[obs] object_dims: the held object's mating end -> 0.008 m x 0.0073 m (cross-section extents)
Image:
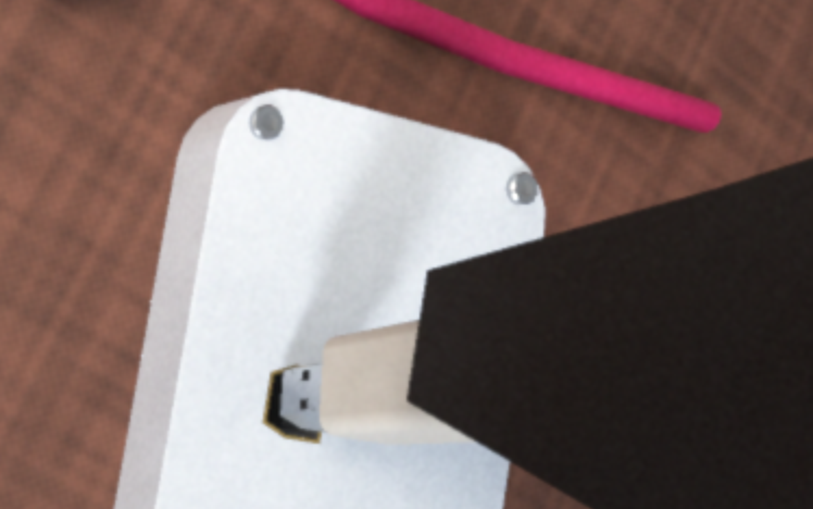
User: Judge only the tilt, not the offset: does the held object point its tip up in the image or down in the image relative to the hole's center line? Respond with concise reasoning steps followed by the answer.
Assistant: Tip at (306, 397)
10 mm back along its center line: (351, 392)
If it were straight, that would be at (351, 409)
The difference has a component of 16.4 px up in the image
At about 8.5 px/mm, that's 16.4 / 8.5 = 1.9 mm
Its back end leans asin(1.9 / 10) = 11° that way, so its tip points down in the image
=> down

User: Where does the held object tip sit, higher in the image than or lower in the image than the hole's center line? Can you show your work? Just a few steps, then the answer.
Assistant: Tip at (306, 397), hole at (296, 402)
Gap along the axis ≈ 2.3 mm
Pushed straight in, it lands at (297, 394)
Its miss has a component of 7.6 px up in the image
Scale that way ≈ 7.8 px/mm
Offset = 7.6 / 7.8 = 1.0 mm
=> higher

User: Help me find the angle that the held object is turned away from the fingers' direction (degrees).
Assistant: 11

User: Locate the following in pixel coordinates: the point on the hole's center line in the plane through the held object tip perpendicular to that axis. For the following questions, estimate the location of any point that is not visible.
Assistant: (305, 405)
